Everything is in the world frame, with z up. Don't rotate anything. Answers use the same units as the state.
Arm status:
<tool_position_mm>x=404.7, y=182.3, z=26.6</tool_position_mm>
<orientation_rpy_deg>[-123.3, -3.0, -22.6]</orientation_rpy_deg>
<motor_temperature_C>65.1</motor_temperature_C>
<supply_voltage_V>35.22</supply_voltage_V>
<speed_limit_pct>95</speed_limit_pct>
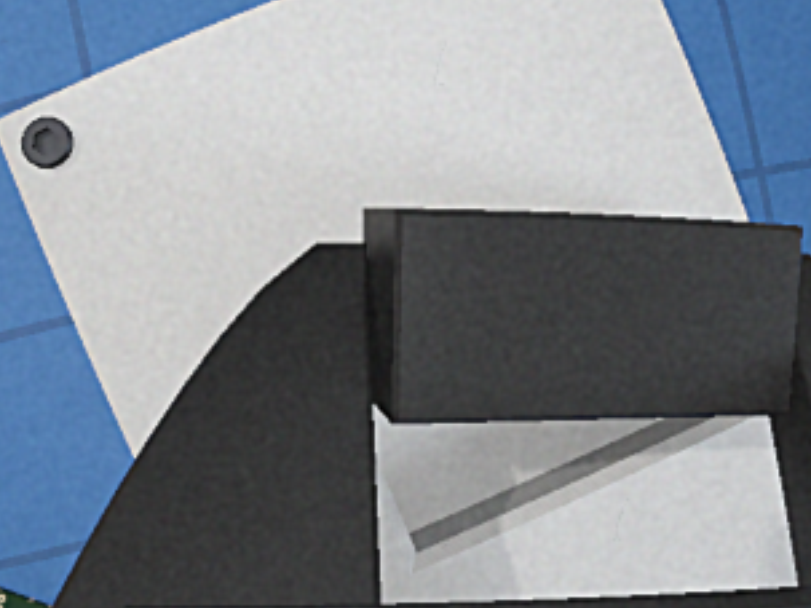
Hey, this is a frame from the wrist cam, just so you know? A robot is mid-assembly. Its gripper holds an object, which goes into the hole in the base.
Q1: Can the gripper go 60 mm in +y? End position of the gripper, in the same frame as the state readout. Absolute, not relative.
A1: x=404.7, y=242.3, z=26.6

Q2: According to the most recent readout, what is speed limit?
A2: 95%
